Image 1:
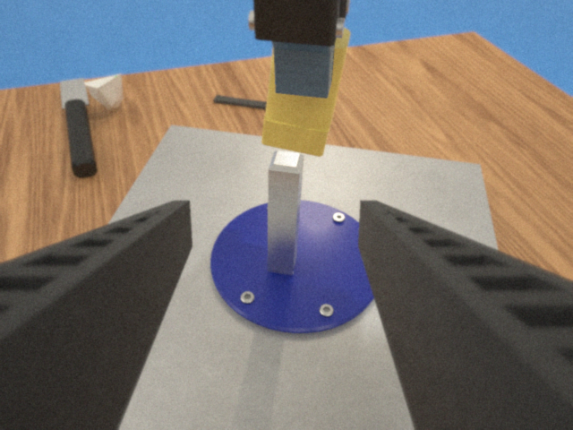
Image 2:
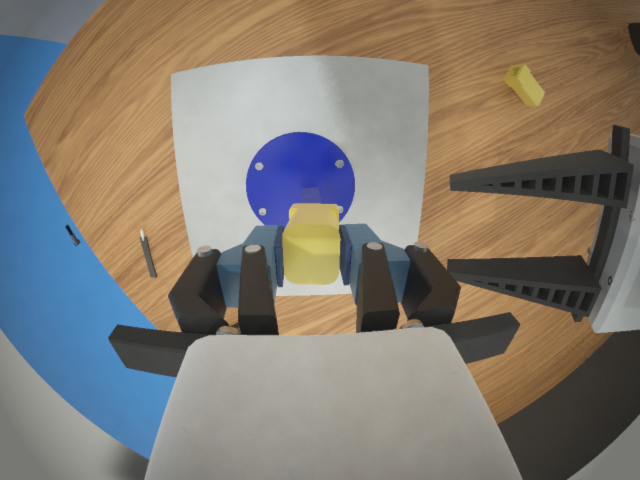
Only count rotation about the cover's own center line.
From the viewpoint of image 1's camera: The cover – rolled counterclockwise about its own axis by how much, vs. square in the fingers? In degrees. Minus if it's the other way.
0
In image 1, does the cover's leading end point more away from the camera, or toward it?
away
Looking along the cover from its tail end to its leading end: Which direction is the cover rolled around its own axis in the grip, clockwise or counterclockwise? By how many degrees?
0°
